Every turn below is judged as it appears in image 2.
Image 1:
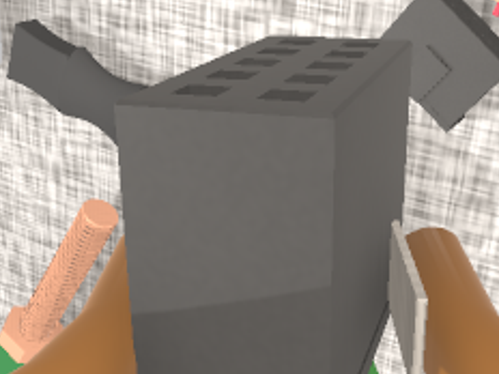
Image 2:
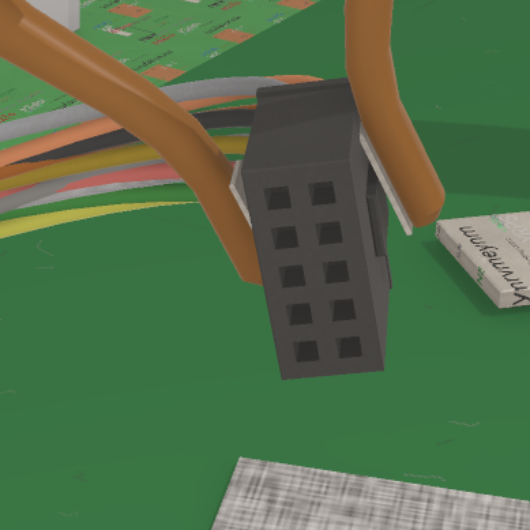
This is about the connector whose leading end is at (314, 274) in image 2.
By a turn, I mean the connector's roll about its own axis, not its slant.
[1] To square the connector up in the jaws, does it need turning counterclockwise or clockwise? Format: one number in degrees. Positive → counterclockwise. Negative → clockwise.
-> 16
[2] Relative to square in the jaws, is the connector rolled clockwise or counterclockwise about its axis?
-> Clockwise
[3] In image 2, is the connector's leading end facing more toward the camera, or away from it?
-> Toward
